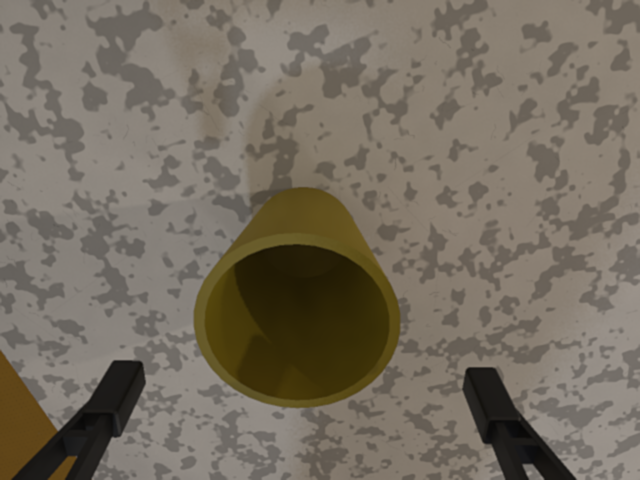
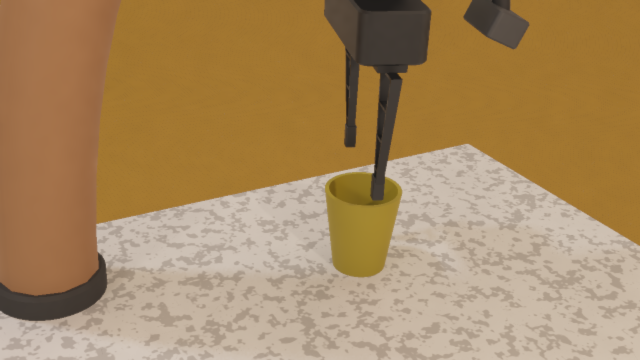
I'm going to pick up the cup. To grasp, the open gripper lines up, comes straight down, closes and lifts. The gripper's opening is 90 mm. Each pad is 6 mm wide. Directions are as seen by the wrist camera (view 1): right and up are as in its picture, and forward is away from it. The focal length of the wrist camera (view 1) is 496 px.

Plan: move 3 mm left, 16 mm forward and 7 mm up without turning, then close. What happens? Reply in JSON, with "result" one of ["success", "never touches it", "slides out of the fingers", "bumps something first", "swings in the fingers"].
{"result": "never touches it"}

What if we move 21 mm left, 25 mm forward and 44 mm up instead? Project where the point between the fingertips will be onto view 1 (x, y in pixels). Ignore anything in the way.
[243, 222]

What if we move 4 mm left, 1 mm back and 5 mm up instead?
[289, 358]

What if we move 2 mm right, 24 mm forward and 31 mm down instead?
[314, 450]

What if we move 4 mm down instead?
[304, 388]
